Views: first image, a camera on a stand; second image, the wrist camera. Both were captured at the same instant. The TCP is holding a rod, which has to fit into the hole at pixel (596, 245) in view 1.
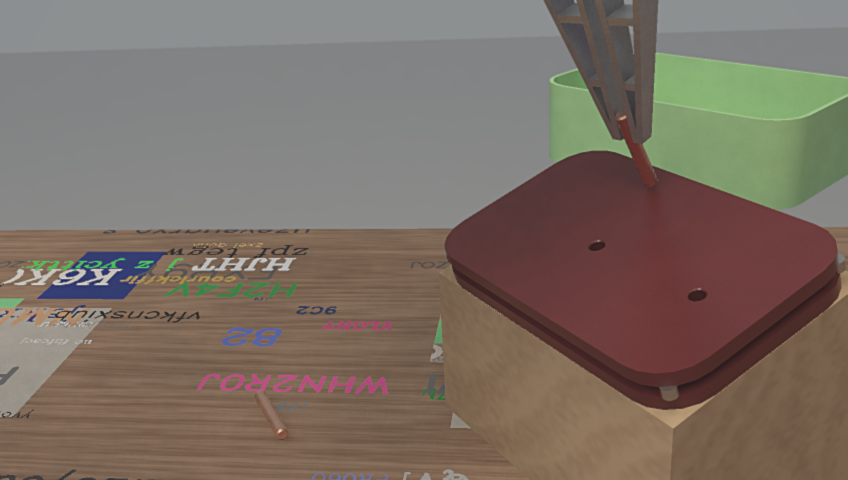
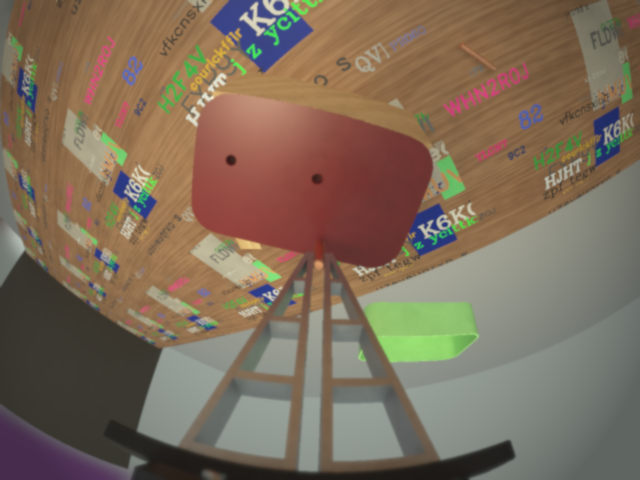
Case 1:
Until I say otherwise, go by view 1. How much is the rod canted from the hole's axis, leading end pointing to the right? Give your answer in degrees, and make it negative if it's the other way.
8
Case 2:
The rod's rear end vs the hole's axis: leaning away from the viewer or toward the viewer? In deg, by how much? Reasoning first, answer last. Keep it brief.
If it were straight, the rod would be seen about 59° from end-on
It's seen about 50° from end-on
Its rear end leans 59 - 50 = 9° toward the viewer, so its leading end points away from the viewer
Answer: toward, 9 degrees
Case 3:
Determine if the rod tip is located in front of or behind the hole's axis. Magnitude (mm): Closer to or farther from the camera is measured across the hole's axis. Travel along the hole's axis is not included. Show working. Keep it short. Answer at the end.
View 1: leading end at (651, 183), hole at (596, 245)
View 2: leading end at (319, 243), hole at (317, 179)
Let g be the gap along the axis, d the offset away from view 1's camera, and s the offset to the right in view 1
s ≈ 22.9 mm
In view 1 it looks 16.4 mm out along the axis: 0.83 g + 0.56 d - 0.02 s = 16.4
In view 2 it looks 5.3 mm across the axis (right is positive): 0.74 d - 0.67 s = 5.3
Solving: g = 1.5 mm, d = 27.9 mm
Answer: behind, 27.9 mm
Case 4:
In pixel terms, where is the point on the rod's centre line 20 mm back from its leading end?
(633, 141)
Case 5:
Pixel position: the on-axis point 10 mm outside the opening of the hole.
(590, 221)
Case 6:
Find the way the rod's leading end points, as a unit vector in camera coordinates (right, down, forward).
[0.45, 0.66, 0.60]
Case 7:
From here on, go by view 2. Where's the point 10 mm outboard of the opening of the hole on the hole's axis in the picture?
(316, 185)
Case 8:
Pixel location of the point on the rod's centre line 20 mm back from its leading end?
(319, 255)
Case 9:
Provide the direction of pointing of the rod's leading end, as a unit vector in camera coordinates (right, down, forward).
[0.03, -0.27, 0.96]
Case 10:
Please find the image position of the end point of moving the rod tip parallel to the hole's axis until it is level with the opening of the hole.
(319, 241)
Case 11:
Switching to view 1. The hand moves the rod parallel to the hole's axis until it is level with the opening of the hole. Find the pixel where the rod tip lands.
(652, 187)
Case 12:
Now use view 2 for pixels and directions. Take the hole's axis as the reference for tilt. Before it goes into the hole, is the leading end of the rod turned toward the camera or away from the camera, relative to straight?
away
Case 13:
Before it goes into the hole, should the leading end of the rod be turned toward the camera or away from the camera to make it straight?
toward
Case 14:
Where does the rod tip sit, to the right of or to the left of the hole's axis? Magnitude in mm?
right, 3.5 mm
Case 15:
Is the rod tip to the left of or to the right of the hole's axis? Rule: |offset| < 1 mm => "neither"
right
